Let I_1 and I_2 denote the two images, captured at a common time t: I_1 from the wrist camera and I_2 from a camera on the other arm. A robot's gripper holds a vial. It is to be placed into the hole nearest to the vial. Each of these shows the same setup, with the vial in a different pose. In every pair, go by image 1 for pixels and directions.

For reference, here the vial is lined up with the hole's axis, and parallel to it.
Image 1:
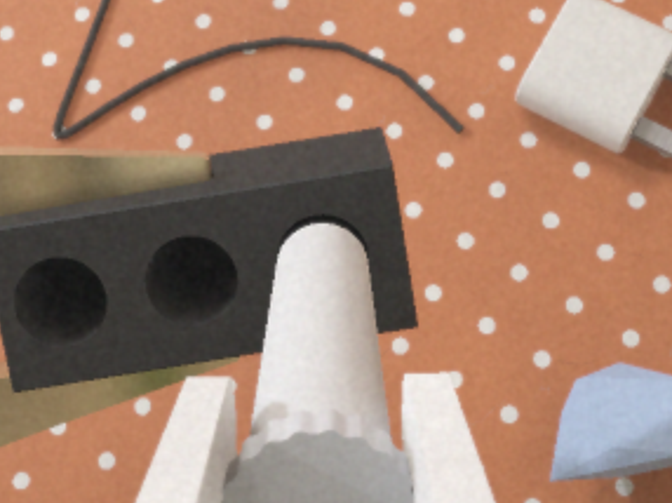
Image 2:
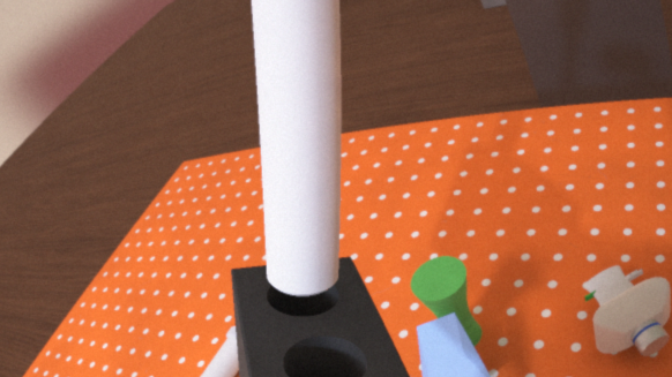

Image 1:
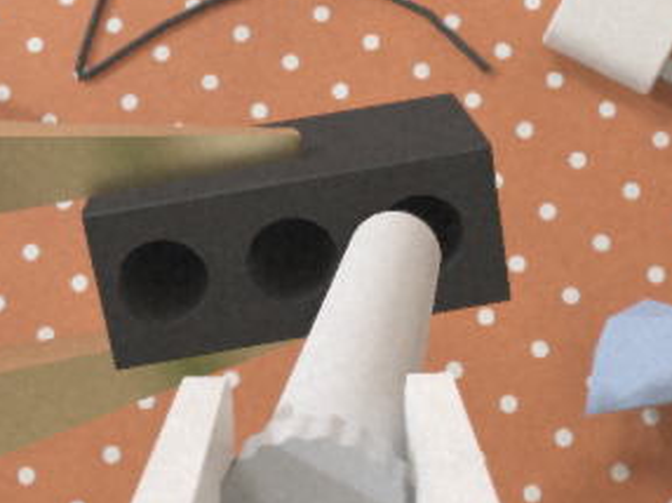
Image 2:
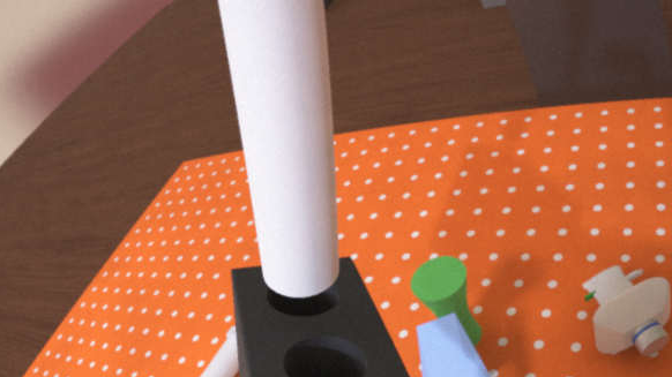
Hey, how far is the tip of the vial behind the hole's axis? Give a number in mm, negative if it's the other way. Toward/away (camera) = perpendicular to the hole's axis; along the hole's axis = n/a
-2.6
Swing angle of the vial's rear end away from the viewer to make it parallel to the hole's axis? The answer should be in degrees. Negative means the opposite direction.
7
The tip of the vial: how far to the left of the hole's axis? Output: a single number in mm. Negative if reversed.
5.5
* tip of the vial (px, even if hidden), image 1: (394, 254)
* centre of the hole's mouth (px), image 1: (421, 238)
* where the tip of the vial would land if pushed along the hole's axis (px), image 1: (388, 236)
